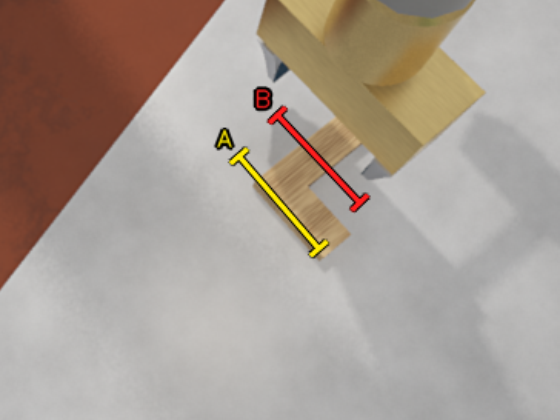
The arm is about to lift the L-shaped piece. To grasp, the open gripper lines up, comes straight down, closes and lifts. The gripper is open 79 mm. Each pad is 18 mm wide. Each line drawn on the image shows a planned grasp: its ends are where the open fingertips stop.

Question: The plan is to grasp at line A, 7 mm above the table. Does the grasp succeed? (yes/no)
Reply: no
